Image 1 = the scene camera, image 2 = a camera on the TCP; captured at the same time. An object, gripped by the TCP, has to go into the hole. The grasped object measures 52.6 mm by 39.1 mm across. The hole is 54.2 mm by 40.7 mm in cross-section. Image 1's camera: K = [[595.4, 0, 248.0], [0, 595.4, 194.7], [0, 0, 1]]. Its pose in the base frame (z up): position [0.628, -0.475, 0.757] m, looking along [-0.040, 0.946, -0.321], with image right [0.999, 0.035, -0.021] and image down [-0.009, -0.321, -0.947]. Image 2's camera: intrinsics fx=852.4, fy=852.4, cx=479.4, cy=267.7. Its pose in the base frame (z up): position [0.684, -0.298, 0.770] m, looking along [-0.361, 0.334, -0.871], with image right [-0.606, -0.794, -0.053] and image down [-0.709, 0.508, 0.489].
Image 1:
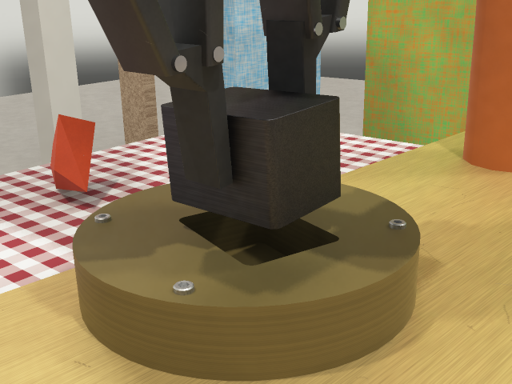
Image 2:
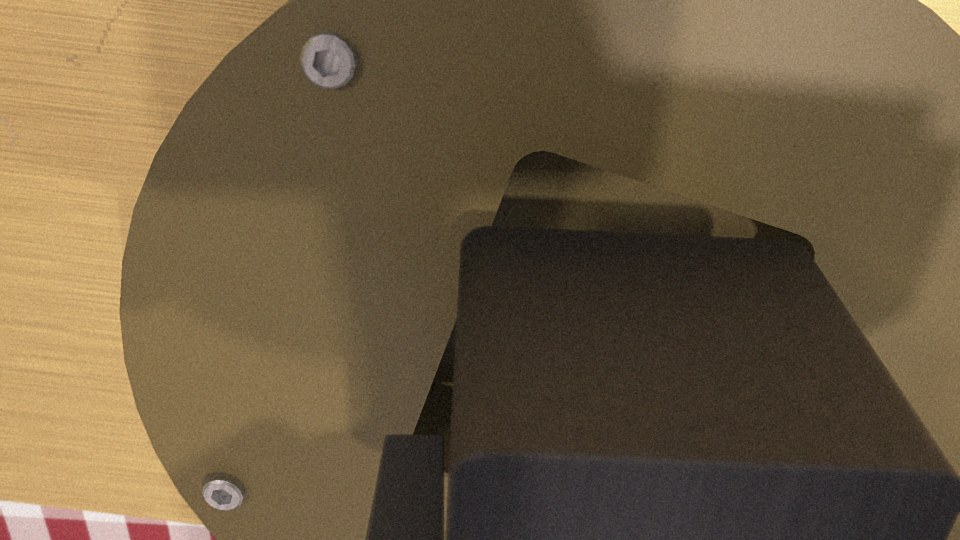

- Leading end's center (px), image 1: (254, 197)
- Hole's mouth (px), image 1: (255, 228)
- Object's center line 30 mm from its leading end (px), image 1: (249, 118)
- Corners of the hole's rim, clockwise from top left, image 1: (175, 219), (260, 199), (343, 239), (248, 267)
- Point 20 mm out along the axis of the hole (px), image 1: (254, 178)
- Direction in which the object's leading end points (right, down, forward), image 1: [0.07, 0.94, 0.34]
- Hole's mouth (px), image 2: (595, 361)
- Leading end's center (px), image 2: (608, 417)
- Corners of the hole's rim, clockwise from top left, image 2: (523, 142), (826, 243), (651, 531), (402, 460)
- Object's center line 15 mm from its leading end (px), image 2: (625, 506)
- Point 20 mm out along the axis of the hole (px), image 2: (606, 460)
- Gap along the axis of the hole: 0.013 m
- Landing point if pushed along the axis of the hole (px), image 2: (601, 357)
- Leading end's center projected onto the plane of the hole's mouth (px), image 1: (255, 229)
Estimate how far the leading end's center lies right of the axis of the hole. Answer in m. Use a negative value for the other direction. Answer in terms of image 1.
0.000
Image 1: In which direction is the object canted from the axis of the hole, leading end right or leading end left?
Right
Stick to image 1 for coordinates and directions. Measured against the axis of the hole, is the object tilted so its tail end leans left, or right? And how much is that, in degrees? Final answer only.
Left, 2.6 degrees
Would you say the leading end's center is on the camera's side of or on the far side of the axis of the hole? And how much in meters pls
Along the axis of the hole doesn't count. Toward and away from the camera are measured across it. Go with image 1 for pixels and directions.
Camera's side, 0.001 m
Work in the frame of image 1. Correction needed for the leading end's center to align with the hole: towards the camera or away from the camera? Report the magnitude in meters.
Away, 0.001 m
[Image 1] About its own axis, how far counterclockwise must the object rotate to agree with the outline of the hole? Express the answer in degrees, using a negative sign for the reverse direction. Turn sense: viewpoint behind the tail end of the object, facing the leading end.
-15.3
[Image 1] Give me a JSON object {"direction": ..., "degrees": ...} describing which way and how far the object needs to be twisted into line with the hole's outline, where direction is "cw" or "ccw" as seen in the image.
{"direction": "cw", "degrees": 15.3}
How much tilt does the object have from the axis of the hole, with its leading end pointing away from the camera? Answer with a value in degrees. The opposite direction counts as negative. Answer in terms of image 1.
1.5
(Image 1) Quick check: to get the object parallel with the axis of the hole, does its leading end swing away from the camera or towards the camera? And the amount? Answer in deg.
Towards, 1.5 degrees
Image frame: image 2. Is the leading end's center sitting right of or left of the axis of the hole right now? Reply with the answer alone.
Right
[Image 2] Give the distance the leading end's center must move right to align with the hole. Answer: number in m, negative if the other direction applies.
-0.001
